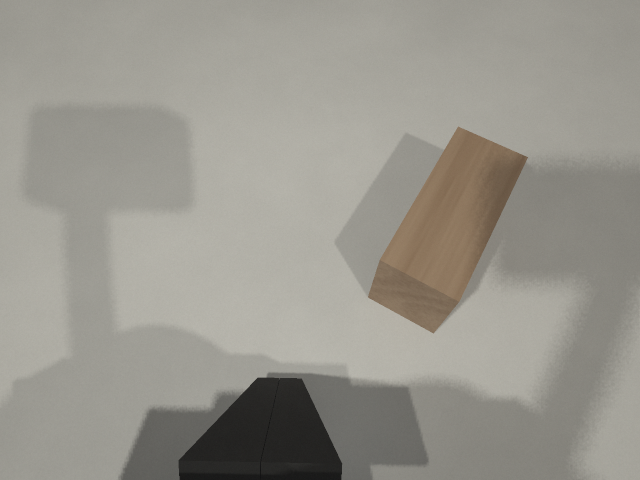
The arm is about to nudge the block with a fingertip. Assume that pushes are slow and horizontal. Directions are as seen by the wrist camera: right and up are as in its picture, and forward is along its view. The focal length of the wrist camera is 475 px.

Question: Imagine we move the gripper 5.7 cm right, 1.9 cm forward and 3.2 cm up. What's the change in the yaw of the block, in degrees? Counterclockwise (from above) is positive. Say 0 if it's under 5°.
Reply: 18
